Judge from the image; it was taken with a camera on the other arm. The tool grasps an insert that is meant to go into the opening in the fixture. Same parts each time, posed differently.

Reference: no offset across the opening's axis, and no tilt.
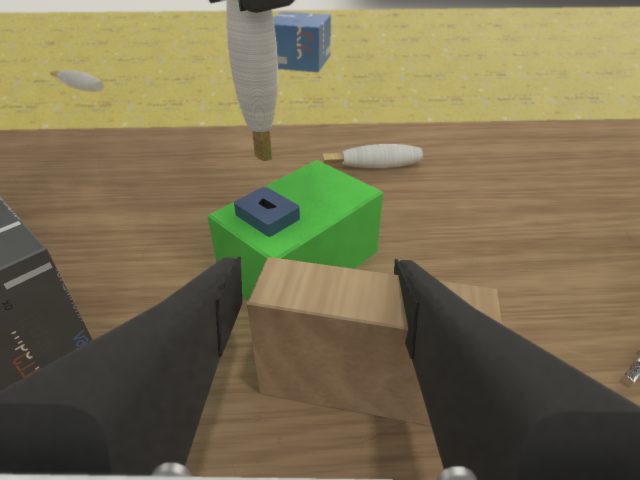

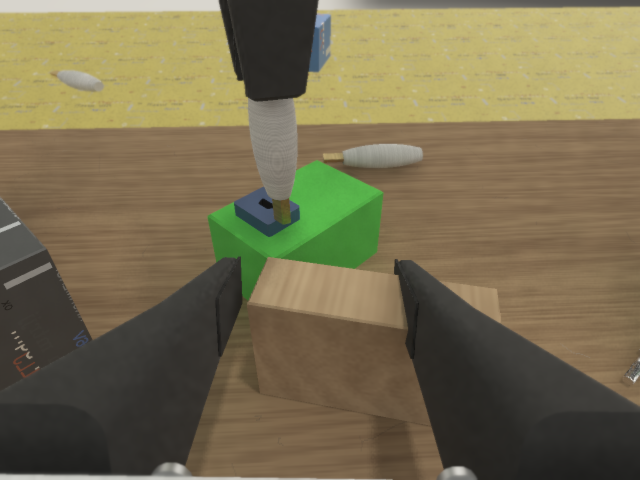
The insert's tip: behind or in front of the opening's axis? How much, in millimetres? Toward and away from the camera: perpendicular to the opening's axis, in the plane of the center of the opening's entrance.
12.4 mm in front
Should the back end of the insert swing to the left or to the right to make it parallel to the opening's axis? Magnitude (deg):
1 degree right
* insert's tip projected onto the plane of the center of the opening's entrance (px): (281, 221)
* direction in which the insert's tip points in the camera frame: [0.02, 0.76, 0.65]
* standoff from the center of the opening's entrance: 0.5 mm

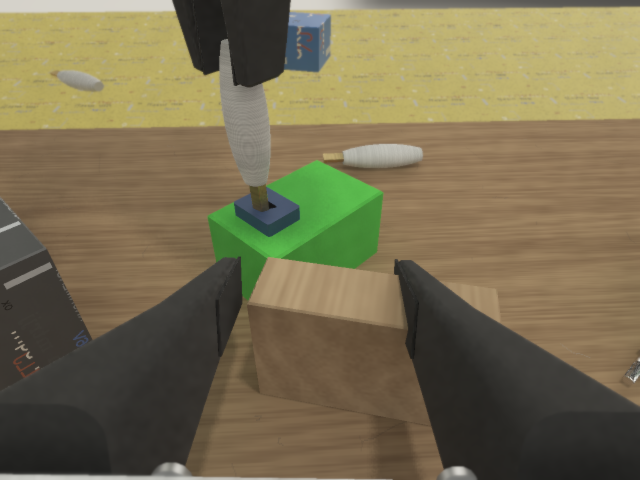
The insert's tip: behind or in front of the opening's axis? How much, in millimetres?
3.3 mm in front
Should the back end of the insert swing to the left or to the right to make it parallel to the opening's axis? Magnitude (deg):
2 degrees right
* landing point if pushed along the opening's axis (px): (260, 209)
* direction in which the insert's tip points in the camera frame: [0.05, 0.81, 0.59]
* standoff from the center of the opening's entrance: 0.5 mm

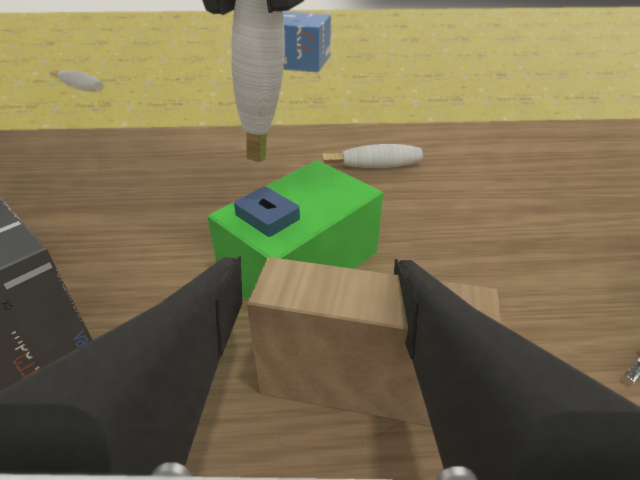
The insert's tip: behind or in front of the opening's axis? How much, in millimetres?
0.6 mm behind
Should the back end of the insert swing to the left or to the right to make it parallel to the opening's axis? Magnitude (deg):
7 degrees left
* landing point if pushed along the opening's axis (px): (259, 204)
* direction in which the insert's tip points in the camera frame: [-0.12, 0.75, 0.66]
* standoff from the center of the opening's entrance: 21.1 mm

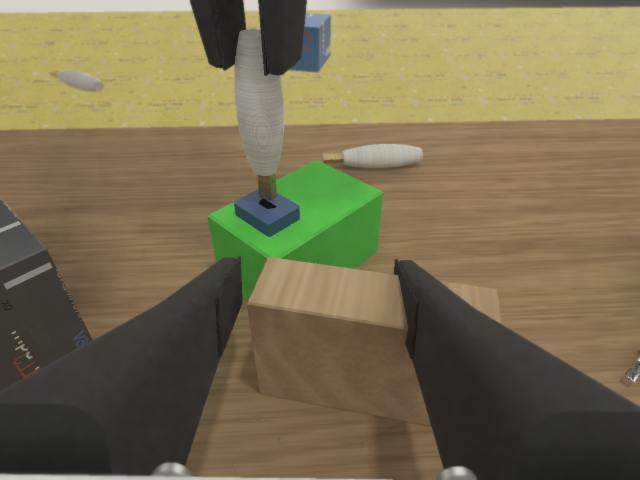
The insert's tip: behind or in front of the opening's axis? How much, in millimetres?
1.6 mm behind
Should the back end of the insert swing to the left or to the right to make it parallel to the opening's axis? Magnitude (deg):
1 degree left
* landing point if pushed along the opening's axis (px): (267, 202)
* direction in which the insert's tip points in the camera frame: [-0.01, 0.77, 0.63]
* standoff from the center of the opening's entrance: 2.4 mm

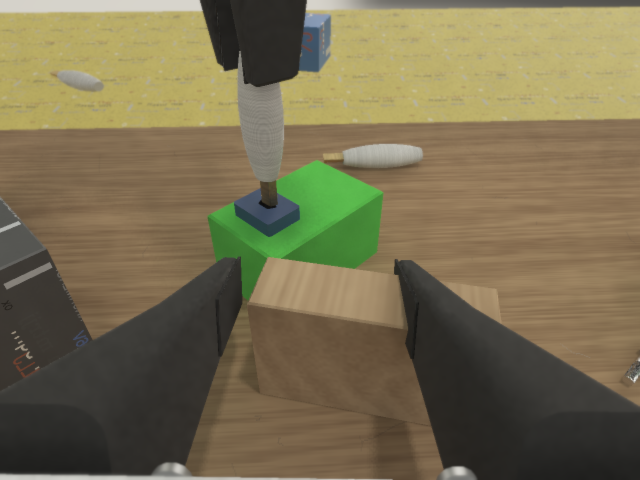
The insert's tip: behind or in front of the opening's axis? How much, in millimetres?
0.9 mm behind
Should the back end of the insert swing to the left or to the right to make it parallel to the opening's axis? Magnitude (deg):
0 degrees
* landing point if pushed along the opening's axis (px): (268, 202)
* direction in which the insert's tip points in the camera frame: [0.00, 0.77, 0.63]
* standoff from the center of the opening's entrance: 0.1 mm

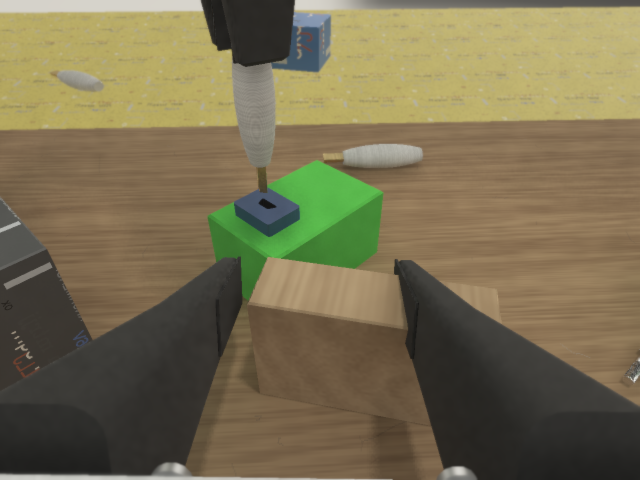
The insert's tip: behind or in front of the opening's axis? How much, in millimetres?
2.8 mm behind
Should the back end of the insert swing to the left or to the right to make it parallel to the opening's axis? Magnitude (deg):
0 degrees
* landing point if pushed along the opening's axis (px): (263, 200)
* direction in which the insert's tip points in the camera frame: [-0.01, 0.77, 0.64]
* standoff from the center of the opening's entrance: 6.1 mm

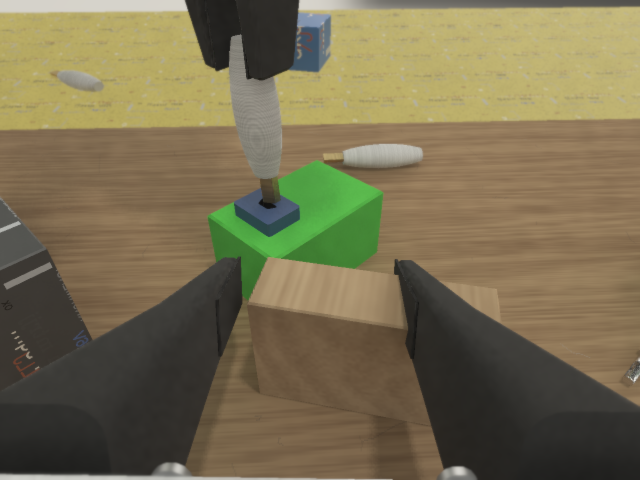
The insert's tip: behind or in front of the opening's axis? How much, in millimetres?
1.4 mm behind
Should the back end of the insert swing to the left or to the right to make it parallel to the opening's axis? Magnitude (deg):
4 degrees right
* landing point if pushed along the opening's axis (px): (270, 202)
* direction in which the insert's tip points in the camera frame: [0.07, 0.80, 0.59]
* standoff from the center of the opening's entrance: 0.5 mm
